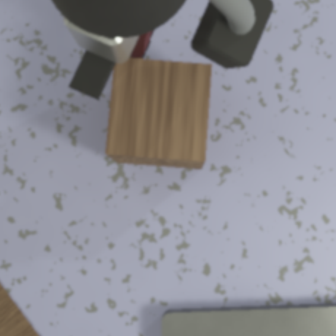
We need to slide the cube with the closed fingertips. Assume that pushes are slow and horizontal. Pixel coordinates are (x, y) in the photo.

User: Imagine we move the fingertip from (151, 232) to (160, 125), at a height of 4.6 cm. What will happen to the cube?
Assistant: It slides along with almost no turn.
